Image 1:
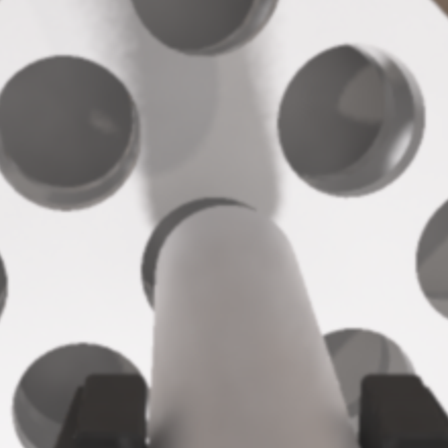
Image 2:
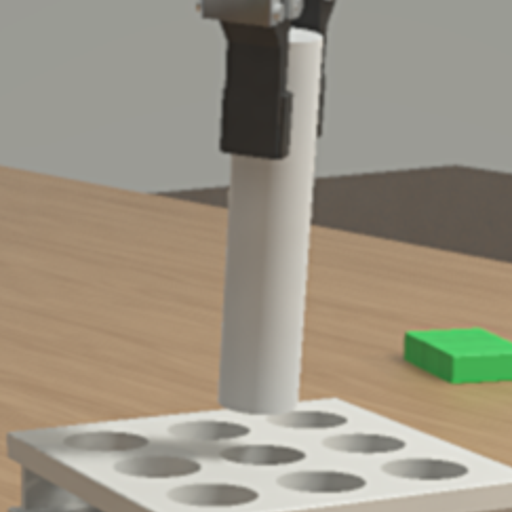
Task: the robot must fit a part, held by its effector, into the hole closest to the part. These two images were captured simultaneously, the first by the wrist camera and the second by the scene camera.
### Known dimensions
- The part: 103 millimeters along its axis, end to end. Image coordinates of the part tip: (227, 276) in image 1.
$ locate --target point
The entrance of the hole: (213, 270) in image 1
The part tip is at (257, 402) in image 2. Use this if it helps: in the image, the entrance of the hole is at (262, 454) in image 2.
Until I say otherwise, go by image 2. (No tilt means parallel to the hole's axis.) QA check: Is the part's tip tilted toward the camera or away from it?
The tip is tilted 5° away from the camera.
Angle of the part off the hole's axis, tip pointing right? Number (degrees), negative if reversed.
-2
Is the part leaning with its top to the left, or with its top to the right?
Top to the right
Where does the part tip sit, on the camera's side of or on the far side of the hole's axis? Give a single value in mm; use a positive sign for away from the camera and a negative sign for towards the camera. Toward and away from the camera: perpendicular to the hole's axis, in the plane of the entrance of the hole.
1.2
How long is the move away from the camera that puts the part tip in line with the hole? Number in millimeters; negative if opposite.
-1.2
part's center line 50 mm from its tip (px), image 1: (241, 383)
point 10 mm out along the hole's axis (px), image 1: (219, 282)
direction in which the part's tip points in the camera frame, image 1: [0.00, -0.40, 0.92]
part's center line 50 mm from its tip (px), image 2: (268, 229)
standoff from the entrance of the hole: 14.8 mm
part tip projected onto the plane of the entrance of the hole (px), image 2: (256, 453)
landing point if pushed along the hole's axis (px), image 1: (217, 259)
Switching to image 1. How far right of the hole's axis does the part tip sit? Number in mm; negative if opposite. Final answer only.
0.6
